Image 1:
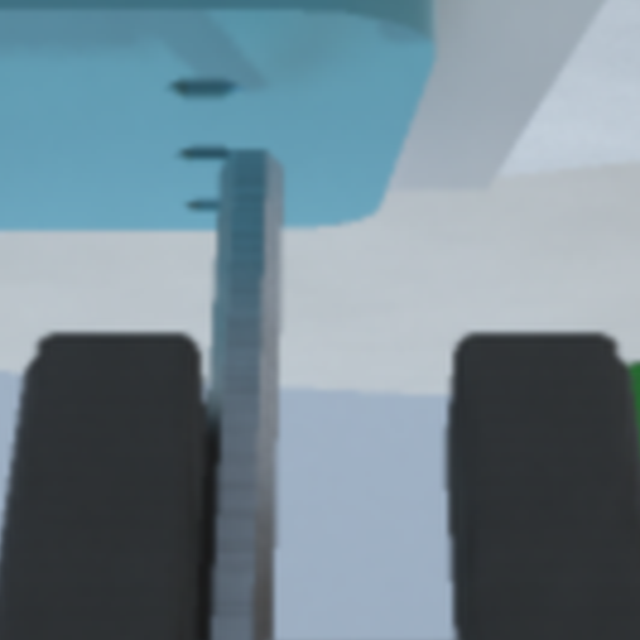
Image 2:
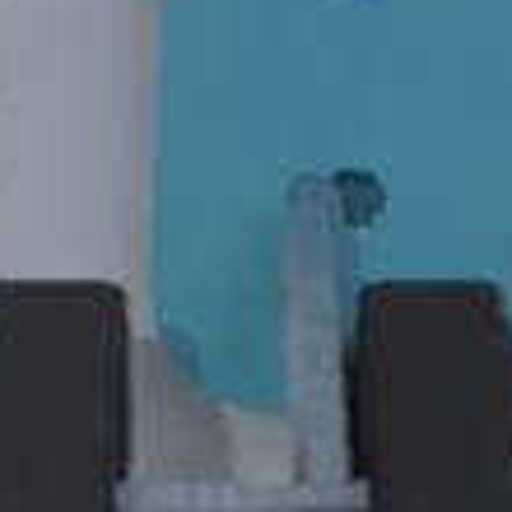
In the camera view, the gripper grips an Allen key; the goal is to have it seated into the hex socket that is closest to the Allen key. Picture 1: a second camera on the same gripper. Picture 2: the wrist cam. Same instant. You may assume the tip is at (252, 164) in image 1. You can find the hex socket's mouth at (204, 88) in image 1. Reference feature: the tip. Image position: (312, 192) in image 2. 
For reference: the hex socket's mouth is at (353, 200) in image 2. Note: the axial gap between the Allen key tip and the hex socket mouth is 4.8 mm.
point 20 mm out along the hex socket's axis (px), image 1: (200, 401)
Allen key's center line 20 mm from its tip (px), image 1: (241, 441)
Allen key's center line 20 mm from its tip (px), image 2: (321, 369)
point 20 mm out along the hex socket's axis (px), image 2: (366, 246)
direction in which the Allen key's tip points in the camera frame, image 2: [0.00, -0.38, 0.93]
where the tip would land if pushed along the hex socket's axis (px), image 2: (310, 183)
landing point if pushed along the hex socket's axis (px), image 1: (252, 93)
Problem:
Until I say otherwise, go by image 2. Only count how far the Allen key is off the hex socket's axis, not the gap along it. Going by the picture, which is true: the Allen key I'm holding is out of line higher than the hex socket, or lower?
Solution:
higher
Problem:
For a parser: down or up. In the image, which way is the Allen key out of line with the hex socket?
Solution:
up
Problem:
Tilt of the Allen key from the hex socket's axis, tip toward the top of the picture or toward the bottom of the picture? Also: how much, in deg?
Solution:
up, 25°
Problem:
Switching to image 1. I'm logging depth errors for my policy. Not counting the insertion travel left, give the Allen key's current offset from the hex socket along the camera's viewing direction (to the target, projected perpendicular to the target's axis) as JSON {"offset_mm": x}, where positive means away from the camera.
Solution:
{"offset_mm": 1.1}
